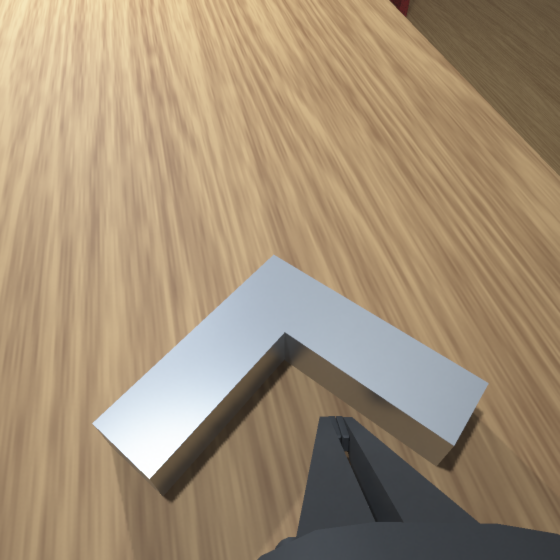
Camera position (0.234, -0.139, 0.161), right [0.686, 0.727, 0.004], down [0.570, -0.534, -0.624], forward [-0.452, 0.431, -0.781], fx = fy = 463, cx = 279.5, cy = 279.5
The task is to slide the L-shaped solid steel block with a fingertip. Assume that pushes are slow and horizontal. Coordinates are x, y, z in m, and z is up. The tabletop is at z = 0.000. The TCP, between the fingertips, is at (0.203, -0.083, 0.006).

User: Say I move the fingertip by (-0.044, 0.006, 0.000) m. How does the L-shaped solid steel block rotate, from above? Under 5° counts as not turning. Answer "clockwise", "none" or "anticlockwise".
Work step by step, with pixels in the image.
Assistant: The push goes from (335, 422) to (261, 332).
In the image, it goes mostly up.
The center of mass is at (288, 365). Projected to the push's height, it's at (288, 370).
The push's line passes through the center of mass.
Pushing up, through the center of mass, slides it with almost no turn.
Answer: none
